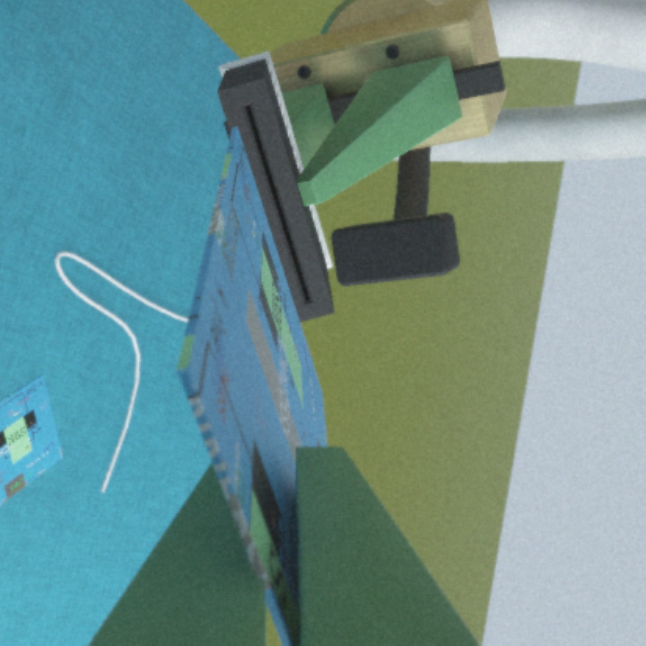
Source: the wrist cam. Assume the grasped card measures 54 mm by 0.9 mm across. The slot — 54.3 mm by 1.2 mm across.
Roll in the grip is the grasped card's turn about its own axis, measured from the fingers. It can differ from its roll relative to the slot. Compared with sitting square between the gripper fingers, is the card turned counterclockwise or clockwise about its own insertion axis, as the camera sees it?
Counterclockwise

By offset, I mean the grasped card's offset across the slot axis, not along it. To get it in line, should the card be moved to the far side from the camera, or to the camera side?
To the far side from the camera, 8 mm.
